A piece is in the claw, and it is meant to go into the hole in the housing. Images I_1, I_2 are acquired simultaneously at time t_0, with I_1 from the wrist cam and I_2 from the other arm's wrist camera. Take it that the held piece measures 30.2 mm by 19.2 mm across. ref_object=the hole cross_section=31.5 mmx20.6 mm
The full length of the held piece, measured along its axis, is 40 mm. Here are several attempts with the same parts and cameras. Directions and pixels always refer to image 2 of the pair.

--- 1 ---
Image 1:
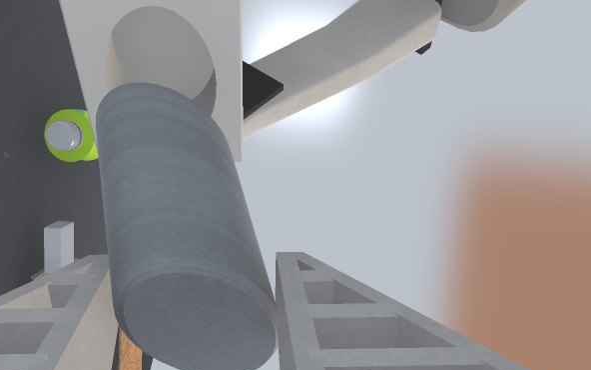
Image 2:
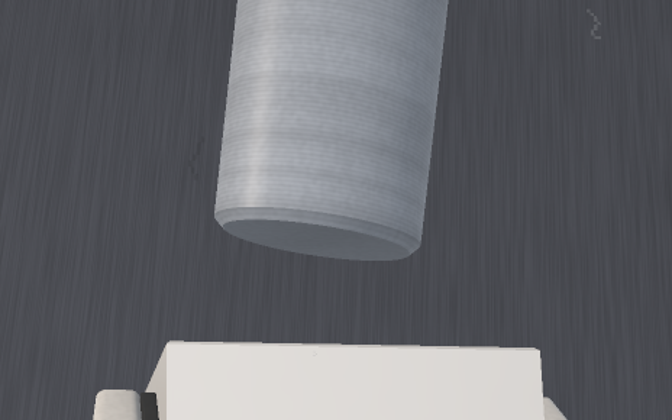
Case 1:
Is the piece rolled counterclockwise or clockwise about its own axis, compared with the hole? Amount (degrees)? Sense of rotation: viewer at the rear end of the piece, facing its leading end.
counterclockwise, 30°
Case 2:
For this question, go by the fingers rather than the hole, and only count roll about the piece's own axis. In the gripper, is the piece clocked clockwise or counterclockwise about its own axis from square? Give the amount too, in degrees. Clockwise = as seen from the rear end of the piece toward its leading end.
counterclockwise, 30°
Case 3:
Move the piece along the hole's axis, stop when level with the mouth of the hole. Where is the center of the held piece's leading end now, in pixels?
x=321, y=370

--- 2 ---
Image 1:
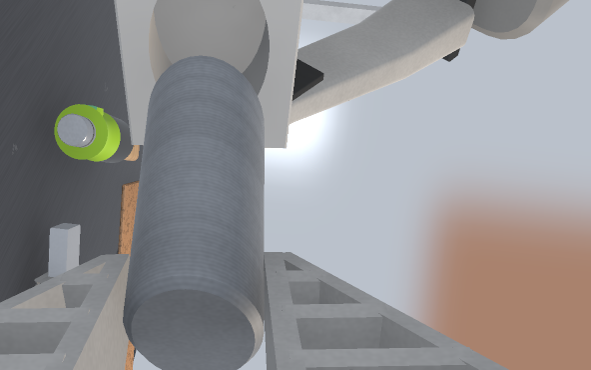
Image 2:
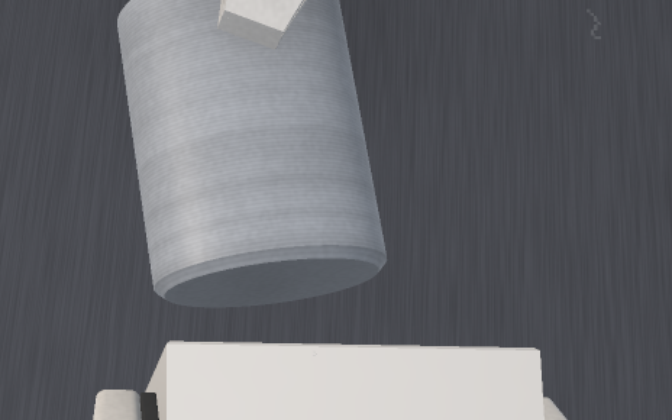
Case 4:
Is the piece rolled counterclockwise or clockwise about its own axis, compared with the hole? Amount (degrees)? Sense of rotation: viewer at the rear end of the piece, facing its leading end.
counterclockwise, 3°
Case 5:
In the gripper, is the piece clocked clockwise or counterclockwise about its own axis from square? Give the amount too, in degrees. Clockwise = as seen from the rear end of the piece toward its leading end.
0°
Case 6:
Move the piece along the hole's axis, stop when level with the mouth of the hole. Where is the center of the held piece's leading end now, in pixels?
x=273, y=373

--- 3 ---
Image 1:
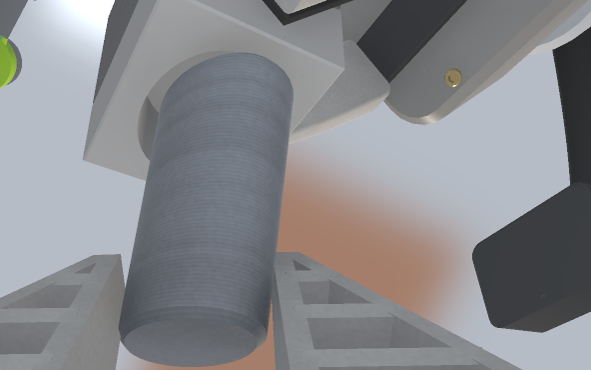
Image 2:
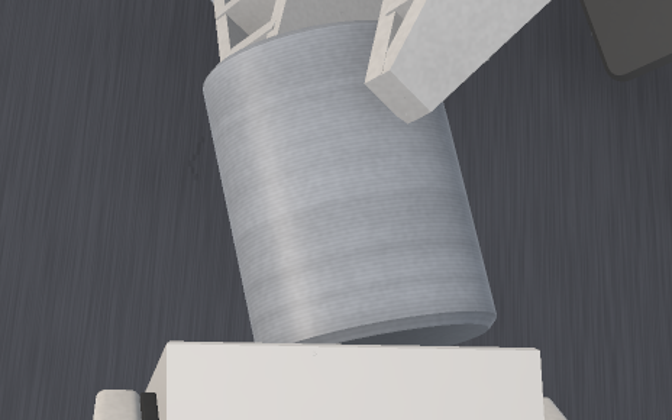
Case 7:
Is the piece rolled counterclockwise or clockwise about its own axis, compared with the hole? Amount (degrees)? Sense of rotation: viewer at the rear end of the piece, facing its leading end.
counterclockwise, 1°
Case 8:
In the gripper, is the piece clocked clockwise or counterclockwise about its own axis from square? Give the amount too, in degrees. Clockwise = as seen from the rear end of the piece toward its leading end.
clockwise, 26°
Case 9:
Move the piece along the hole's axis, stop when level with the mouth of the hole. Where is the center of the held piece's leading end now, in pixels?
x=379, y=373
